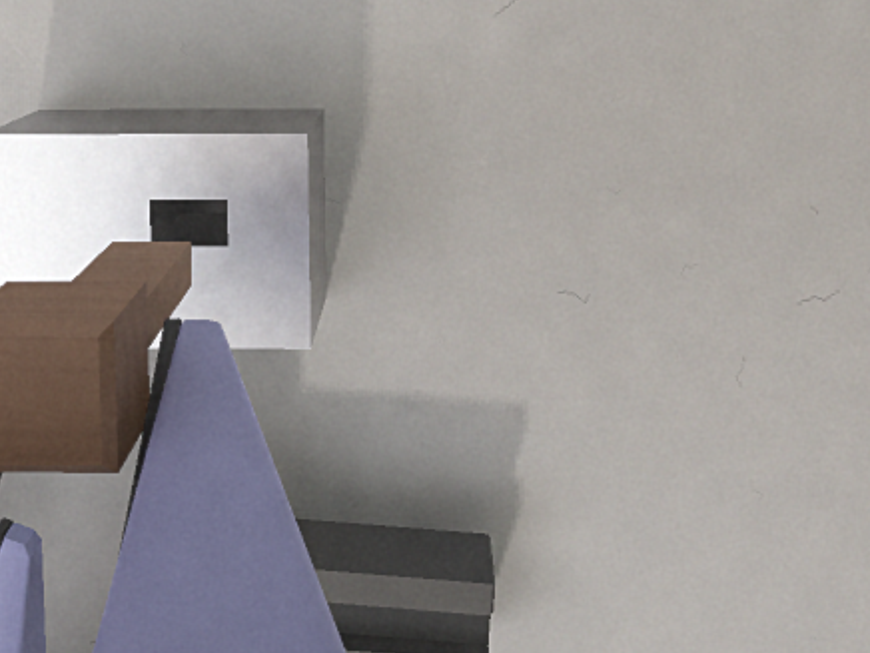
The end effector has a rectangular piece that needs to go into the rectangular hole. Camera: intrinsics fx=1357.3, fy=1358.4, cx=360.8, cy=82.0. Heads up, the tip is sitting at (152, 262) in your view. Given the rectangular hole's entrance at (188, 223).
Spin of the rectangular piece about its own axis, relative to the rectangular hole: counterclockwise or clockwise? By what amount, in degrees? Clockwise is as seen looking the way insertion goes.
0°
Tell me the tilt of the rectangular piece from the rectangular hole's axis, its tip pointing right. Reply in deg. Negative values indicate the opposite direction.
0
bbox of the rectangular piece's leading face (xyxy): [117, 244, 188, 279]
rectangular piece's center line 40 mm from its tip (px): (52, 381)
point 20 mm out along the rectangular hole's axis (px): (156, 260)
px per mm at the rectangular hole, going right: 7.9
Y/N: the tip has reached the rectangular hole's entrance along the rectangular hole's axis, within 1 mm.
no
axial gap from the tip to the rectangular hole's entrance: 22.9 mm
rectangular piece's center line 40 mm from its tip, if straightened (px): (50, 380)
